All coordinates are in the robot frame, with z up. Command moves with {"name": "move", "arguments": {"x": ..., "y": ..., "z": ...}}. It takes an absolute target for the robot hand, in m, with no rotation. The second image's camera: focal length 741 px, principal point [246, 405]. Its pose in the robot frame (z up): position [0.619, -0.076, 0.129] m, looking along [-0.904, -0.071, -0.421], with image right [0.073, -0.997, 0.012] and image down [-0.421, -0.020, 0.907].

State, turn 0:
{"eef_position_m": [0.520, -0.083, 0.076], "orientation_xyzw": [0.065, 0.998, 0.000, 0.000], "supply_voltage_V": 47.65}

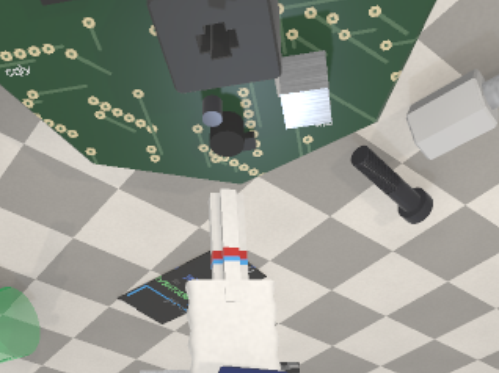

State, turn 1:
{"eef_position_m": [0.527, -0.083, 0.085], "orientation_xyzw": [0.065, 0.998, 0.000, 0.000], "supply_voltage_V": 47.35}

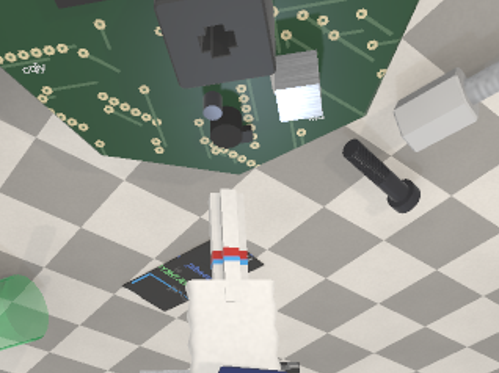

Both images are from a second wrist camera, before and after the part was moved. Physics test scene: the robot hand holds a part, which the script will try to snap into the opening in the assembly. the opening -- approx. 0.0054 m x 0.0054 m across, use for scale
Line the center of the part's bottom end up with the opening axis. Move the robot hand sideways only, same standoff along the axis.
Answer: {"name": "move", "arguments": {"x": 0.529, "y": -0.082, "z": 0.085}}
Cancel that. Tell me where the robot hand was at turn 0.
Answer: [0.520, -0.083, 0.076]
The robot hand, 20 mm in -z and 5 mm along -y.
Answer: {"name": "move", "arguments": {"x": 0.527, "y": -0.088, "z": 0.065}}
